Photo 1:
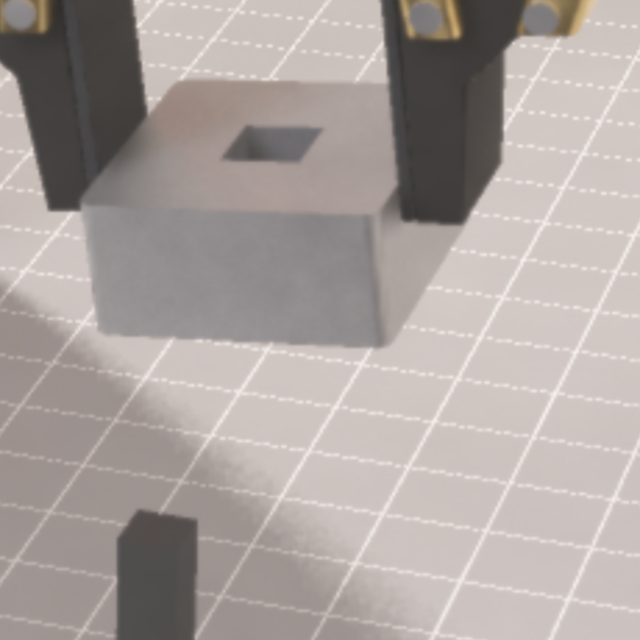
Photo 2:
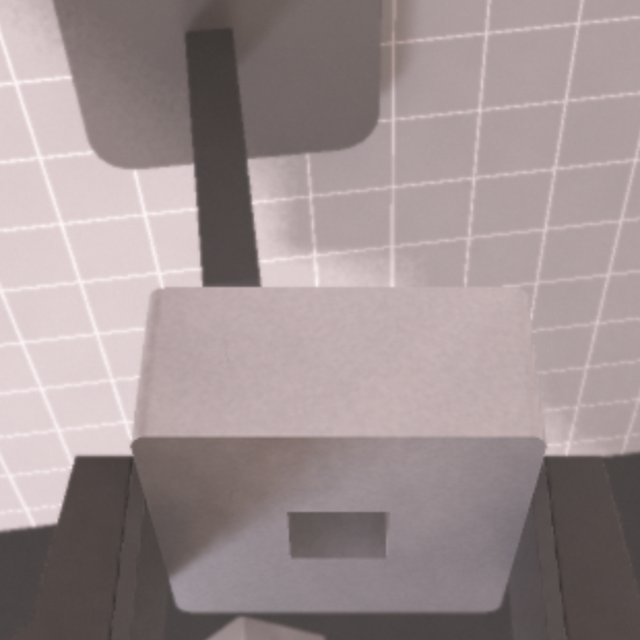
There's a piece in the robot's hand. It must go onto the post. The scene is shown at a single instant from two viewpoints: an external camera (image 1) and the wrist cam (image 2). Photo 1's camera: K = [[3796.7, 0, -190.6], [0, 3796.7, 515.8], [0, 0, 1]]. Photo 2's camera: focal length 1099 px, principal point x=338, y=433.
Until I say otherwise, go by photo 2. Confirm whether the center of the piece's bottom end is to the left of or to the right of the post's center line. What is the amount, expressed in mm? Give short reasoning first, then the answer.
Leading end at x=338, y=396, post at x=234, y=301
Gap along the axis ≈ 34.4 mm
Pushed straight on, it lands at x=309, y=210
Its miss has a component of 85.4 px to the right
Scale that way ≈ 6.63 px/mm
Offset = 85.4 / 6.63 = 12.9 mm
Final answer: right, 12.9 mm
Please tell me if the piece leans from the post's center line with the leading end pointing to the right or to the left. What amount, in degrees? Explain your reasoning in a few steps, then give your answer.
Leading end at x=338, y=396
10 mm back along its center line: x=338, y=463
If it were straight, that would be at x=348, y=461
The difference has a component of 10.2 px to the left
At about 8.23 px/mm, that's 10.2 / 8.23 = 1.2 mm
Its tail end leans asin(1.2 / 10) = 7° that way, so its leading end points to the right
Final answer: right, 7°
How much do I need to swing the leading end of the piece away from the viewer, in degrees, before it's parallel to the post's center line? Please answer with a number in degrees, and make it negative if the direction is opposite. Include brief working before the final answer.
If it were straight, the piece would be seen about 52° from end-on
It's seen about 55° from end-on
Its tail end leans 55 - 52 = 3° away from the viewer, so its leading end points toward the viewer
Final answer: 3
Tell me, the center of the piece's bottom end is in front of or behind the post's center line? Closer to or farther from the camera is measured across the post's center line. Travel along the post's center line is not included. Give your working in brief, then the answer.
Photo 2: leading end at x=338, y=396, post at x=234, y=301
Photo 1: leading end at x=286, y=273, post at x=157, y=528
Let g be the gap along the axis, d the offset away from photo 2's camera, and s the offset to the right in photo 2
s ≈ 12.9 mm
In photo 2 it looks 12.9 mm out along the axis: 0.73 g + 0.68 d - 0.03 s = 12.9
In photo 1 it looks 36.2 mm out along the axis: 0.87 g - 0.47 d - 0.14 s = 36.2
Solving: g = 34.3 mm, d = -17.3 mm
Final answer: in front
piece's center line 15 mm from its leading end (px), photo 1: x=275, y=176
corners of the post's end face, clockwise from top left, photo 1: x=138, y=509, x=198, y=519, x=178, y=548, x=117, y=538
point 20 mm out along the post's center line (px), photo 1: x=160, y=404
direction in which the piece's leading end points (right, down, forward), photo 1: [0.16, 0.87, 0.47]
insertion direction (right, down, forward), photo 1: [0.03, 0.87, 0.49]
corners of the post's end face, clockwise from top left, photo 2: x=202, y=284, x=260, y=278, x=265, y=318, x=208, y=323
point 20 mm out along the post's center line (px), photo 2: x=243, y=401
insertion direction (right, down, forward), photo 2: [-0.12, -0.80, 0.58]
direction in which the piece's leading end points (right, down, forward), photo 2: [0.00, -0.83, 0.55]
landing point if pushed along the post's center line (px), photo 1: x=278, y=488
